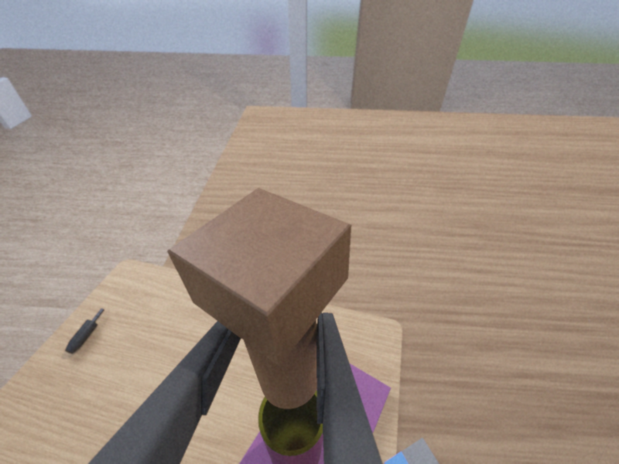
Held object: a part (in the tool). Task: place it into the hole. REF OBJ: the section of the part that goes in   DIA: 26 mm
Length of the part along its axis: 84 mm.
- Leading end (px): [289, 376]
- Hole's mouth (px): [292, 414]
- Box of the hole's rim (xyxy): [262, 383, 321, 450]
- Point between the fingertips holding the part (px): [281, 320]
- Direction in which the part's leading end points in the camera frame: [0.04, 0.75, 0.66]
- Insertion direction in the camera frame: [-0.01, 0.72, 0.69]
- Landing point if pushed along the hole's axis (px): [292, 399]
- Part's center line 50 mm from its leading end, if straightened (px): [283, 316]
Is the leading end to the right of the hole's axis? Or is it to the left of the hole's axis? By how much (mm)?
Right, 0.8 mm
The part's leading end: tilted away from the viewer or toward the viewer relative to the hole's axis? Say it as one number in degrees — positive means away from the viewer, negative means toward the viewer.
-3
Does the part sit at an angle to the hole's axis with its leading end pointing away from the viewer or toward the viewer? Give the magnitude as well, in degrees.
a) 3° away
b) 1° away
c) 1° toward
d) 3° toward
d
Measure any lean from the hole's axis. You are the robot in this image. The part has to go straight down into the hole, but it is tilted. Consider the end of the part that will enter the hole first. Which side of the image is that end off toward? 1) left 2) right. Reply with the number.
2
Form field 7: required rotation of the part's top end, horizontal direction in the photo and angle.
Right, 2°
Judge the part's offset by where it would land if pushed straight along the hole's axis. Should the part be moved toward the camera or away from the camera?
toward the camera
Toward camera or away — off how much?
6.7 mm away from the camera.
